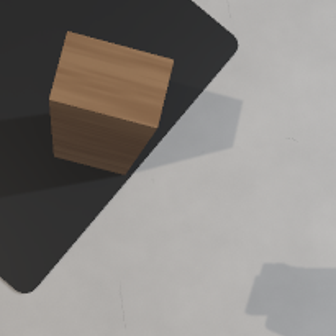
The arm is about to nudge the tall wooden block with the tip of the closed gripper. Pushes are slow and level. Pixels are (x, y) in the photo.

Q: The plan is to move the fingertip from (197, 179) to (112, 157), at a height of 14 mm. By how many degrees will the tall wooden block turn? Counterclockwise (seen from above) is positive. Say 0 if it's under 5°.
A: -30
